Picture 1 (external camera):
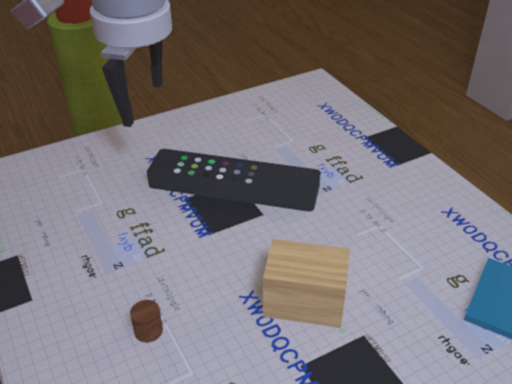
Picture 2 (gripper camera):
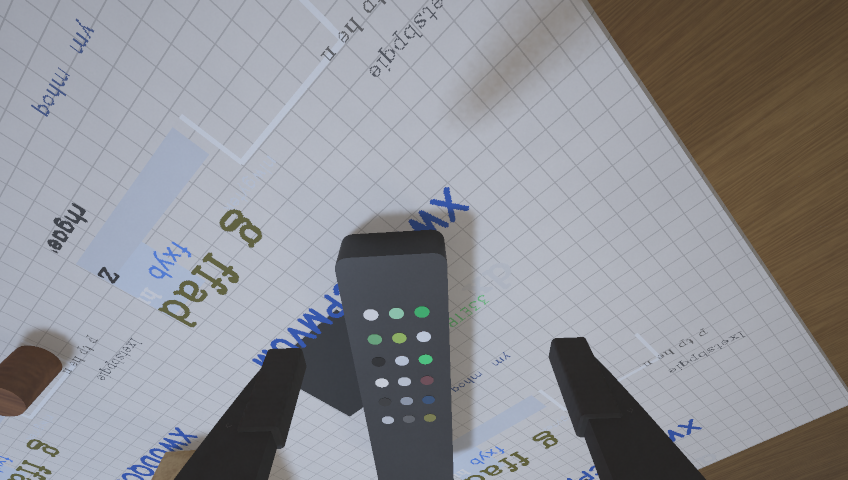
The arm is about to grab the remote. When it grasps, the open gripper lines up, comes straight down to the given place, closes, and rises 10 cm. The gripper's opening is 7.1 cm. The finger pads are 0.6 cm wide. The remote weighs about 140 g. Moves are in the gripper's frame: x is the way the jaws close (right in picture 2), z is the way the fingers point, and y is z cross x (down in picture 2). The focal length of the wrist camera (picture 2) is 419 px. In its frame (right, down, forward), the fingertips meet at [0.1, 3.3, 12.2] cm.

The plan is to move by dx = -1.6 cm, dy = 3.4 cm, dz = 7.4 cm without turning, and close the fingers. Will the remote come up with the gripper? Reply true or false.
true

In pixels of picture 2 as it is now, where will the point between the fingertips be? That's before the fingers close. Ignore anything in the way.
[392, 286]

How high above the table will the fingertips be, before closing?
0.9 cm

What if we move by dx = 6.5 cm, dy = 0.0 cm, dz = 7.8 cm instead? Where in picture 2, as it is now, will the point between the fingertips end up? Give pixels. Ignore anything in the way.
[568, 215]

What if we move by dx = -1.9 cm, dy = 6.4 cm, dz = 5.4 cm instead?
[387, 361]
